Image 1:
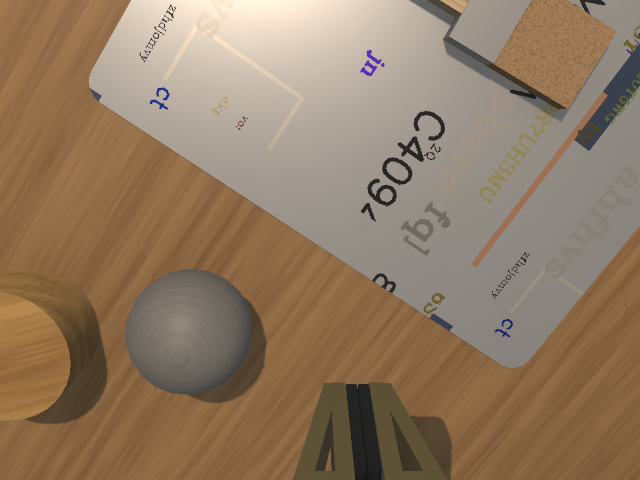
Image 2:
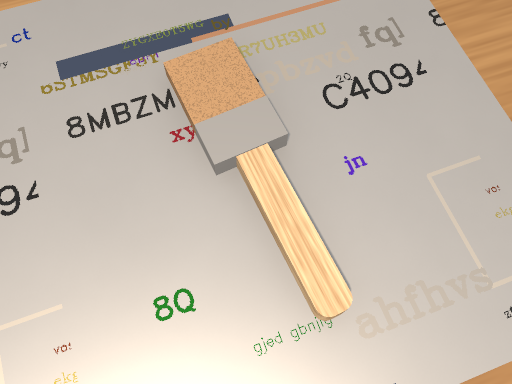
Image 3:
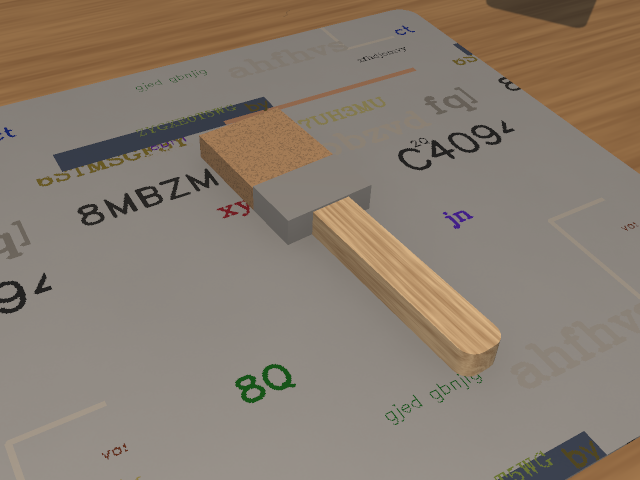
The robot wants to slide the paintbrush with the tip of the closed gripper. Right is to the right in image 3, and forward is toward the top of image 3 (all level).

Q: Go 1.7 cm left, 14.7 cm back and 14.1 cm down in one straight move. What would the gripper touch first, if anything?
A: Nothing
